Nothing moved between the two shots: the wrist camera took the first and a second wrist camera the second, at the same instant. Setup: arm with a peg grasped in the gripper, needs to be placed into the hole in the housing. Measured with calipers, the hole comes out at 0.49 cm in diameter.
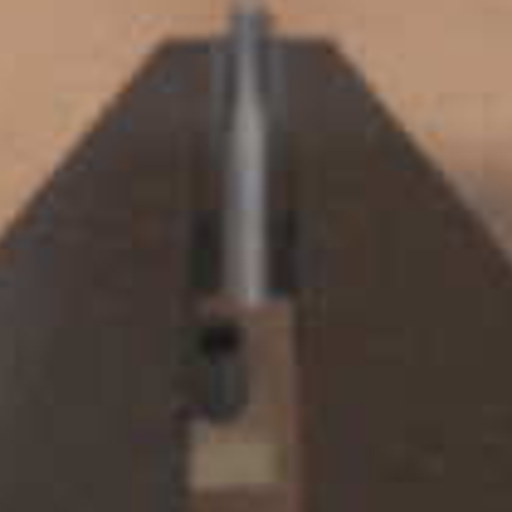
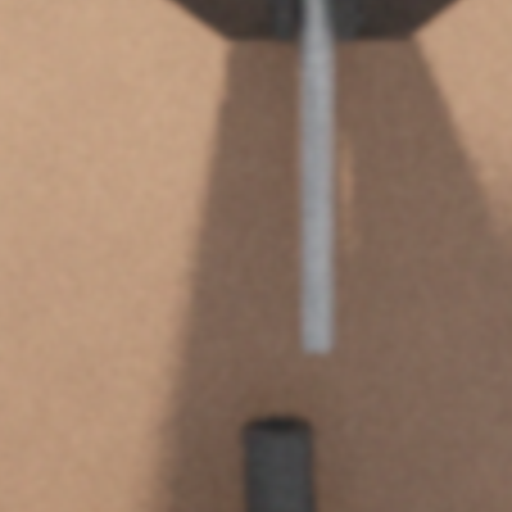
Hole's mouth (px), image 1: (215, 338)
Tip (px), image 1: (247, 293)
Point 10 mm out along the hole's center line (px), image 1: (211, 286)
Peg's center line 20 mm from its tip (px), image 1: (247, 184)
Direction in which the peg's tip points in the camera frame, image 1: [-0.01, 0.81, 0.59]
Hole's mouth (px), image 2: (277, 423)
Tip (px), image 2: (316, 346)
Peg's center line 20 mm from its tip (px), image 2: (316, 159)
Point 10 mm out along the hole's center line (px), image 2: (273, 332)
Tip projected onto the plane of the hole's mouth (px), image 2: (318, 422)
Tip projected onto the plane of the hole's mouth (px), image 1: (250, 336)
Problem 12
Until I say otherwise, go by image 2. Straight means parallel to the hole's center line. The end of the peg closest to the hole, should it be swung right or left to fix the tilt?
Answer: It should be swung right.
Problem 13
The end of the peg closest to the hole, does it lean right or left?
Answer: It leans left.
